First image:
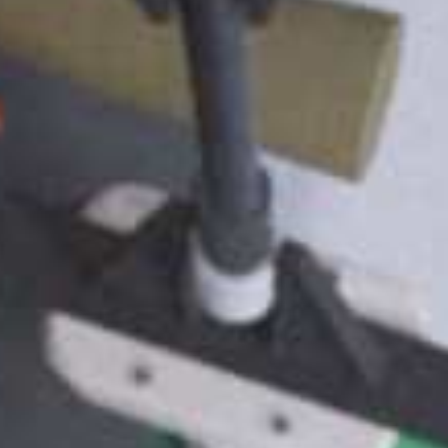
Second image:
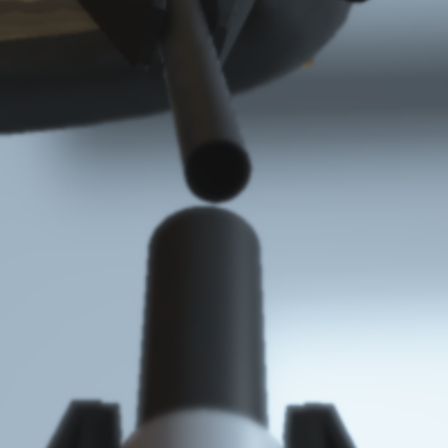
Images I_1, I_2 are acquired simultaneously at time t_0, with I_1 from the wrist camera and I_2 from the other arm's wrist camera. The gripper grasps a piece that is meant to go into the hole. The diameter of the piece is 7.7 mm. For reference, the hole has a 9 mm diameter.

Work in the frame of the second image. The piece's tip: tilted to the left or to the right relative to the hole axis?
right

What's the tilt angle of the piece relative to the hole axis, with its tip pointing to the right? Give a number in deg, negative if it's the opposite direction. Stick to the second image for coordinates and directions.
6
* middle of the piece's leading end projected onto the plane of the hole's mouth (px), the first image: [234, 214]

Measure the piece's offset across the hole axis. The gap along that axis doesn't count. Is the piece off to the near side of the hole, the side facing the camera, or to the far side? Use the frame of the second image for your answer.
near
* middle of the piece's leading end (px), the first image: [233, 195]

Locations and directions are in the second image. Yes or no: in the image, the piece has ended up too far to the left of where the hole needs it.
No

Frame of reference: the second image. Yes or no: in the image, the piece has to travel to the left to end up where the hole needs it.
Yes
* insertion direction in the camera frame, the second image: [-0.02, 0.77, -0.63]
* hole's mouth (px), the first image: [232, 190]
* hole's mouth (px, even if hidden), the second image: [204, 251]
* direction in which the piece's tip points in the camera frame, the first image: [-0.02, 0.21, 0.98]

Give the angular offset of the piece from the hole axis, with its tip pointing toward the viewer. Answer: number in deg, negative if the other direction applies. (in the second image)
9
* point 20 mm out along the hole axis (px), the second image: [205, 148]
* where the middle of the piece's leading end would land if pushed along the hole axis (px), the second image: [218, 225]
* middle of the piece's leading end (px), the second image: [217, 171]

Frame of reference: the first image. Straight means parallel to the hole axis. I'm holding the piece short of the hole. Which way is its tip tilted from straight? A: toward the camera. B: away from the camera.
A

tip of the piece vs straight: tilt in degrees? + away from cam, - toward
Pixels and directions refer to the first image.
-11°

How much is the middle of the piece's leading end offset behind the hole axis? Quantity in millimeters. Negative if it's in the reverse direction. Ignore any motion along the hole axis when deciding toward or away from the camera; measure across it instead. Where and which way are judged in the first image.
-3.6

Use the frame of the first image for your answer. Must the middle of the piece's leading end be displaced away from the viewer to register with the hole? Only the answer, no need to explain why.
yes
